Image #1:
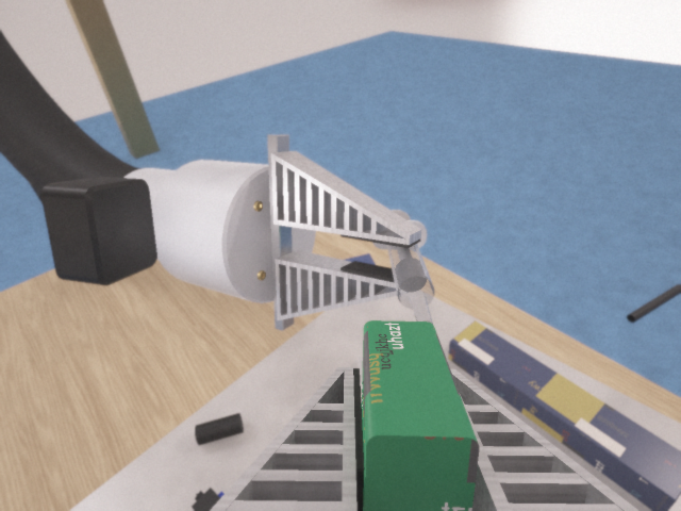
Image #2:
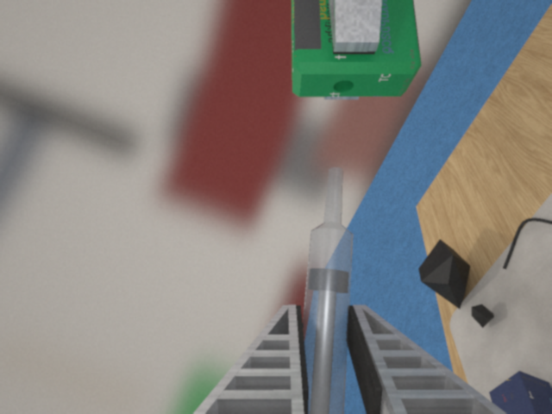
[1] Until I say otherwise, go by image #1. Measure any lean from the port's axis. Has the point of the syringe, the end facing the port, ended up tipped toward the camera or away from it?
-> Away from it

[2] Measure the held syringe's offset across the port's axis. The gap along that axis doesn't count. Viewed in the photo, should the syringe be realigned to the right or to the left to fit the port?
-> Left

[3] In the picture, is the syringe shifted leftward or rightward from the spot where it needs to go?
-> It's shifted rightward.
